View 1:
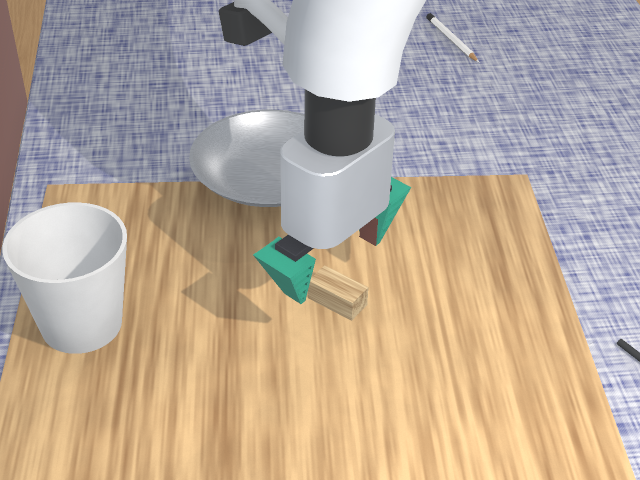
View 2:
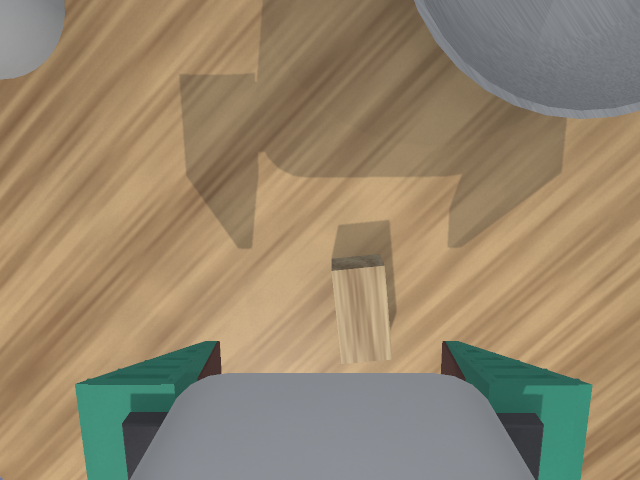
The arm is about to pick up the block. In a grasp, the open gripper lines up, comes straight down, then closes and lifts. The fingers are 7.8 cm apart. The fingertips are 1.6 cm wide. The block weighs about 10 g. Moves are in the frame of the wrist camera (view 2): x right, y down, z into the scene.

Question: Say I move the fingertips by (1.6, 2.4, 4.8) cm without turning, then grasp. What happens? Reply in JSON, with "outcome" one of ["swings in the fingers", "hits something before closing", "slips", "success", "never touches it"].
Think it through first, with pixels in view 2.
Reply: Open fingertips: (276, 386) and (448, 386)
Their height above the table: 0.6 cm
Way in: clear.
Between the pads: nothing. They close 1.0 cm to the side of it.
Answer: {"outcome": "never touches it"}

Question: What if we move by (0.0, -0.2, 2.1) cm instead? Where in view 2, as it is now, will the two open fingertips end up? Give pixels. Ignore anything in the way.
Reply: (231, 342) and (427, 342)

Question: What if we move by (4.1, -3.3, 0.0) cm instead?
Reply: (335, 269) and (556, 268)
